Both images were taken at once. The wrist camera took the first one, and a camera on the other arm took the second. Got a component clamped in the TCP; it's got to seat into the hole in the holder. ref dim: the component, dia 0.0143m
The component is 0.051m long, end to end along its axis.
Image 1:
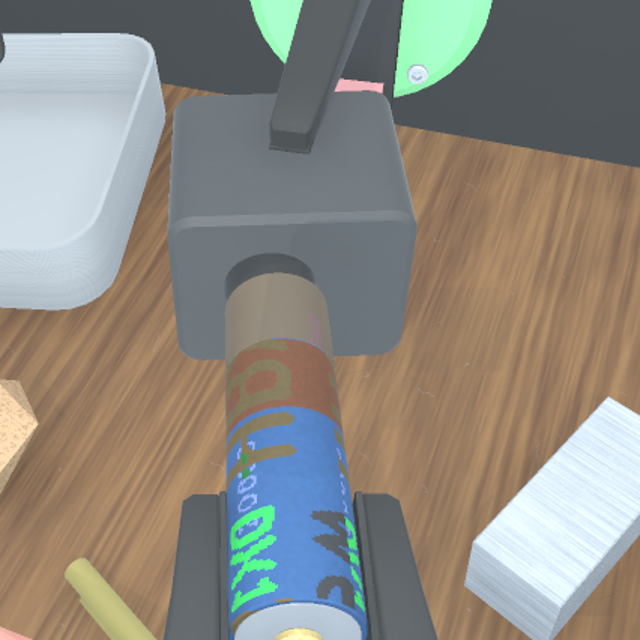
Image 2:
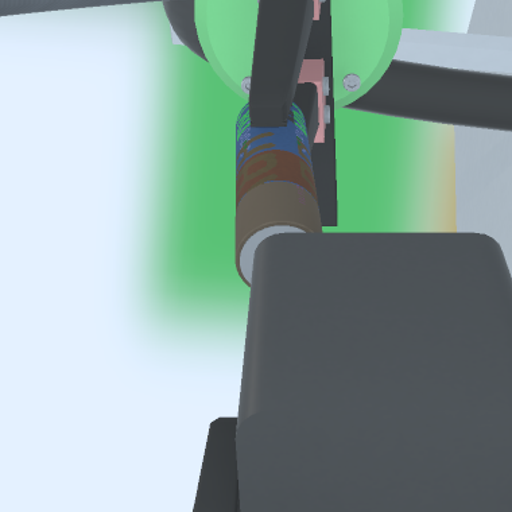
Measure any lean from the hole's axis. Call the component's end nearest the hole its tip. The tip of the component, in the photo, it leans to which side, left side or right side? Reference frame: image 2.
right

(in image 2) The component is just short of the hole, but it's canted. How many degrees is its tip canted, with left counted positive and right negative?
-4°
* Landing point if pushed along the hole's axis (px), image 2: (277, 325)
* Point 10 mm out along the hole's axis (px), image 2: (355, 283)
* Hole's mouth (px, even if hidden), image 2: (358, 324)

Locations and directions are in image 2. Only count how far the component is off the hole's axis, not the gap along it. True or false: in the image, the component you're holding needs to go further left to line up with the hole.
False

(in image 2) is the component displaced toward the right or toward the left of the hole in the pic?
toward the left
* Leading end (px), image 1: (275, 310)
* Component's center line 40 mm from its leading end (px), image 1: (292, 554)

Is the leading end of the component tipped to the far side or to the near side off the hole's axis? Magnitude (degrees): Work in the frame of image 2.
0°
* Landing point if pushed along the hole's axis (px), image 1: (271, 233)
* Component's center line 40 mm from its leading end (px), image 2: (272, 148)
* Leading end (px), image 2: (280, 261)
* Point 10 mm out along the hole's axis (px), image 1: (272, 332)
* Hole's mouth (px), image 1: (269, 287)
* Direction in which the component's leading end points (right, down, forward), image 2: [0.07, 0.56, -0.83]
